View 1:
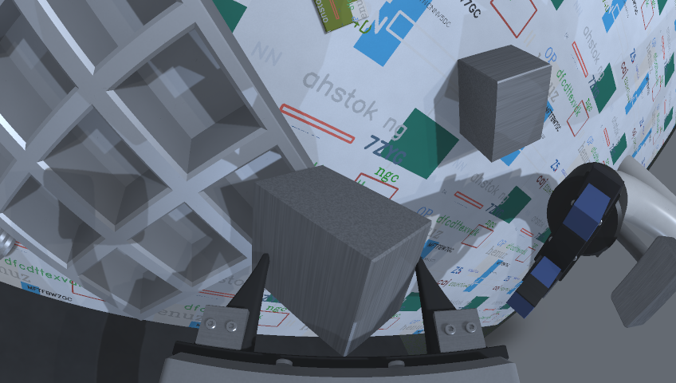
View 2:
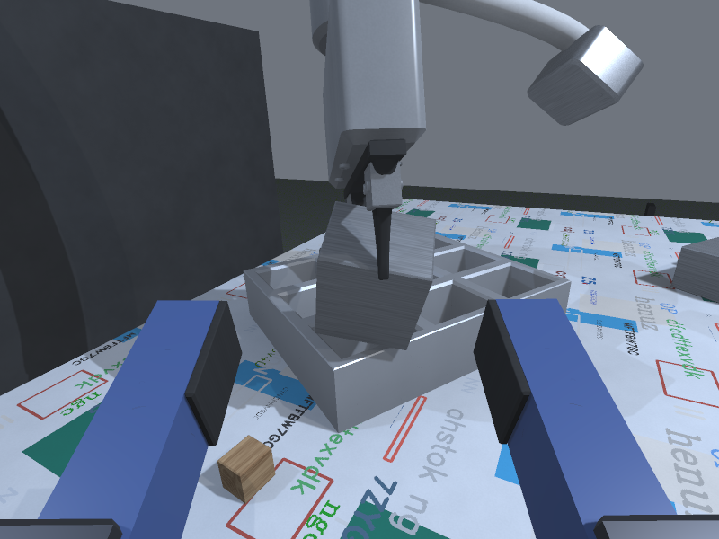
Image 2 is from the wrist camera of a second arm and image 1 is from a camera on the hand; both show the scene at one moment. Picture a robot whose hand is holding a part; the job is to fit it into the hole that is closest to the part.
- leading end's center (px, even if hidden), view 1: [285, 220]
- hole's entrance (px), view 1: [266, 205]
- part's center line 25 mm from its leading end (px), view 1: [321, 245]
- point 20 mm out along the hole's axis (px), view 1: [272, 233]
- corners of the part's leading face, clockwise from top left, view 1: [254, 182], [320, 166], [308, 247], [252, 272]
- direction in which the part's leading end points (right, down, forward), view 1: [-0.73, -0.40, 0.56]
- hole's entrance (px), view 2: [364, 326]
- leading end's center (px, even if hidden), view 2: [365, 312]
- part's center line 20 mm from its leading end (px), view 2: [369, 292]
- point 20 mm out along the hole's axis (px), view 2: [363, 296]
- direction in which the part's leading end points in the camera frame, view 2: [-0.10, 0.64, 0.76]
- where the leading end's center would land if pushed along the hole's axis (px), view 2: [366, 332]
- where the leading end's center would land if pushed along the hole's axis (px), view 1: [280, 202]

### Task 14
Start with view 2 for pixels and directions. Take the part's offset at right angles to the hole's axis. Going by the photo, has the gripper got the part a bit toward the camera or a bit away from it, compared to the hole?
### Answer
A bit toward the camera, 7.3 mm.

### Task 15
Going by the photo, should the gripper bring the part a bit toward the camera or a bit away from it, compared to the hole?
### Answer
A bit away from the camera, 7.3 mm.

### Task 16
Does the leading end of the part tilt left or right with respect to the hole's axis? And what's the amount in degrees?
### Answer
7° left

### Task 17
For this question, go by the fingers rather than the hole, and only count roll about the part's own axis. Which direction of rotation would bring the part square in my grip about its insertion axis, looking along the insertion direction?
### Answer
Counterclockwise

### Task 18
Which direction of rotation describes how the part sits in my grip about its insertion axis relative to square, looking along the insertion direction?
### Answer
Clockwise

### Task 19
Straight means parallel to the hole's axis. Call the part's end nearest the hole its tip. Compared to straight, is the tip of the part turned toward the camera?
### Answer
No

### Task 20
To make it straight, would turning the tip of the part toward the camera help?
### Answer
Yes

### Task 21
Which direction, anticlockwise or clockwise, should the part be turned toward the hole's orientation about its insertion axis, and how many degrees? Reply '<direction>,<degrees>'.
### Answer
anticlockwise,39

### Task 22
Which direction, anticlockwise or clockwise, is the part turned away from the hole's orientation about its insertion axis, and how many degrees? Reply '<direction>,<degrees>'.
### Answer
clockwise,39

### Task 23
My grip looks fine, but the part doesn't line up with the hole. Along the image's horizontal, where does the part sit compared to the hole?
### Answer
To the right of it.

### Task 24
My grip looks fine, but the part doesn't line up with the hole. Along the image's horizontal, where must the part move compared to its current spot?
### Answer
To the left of it.
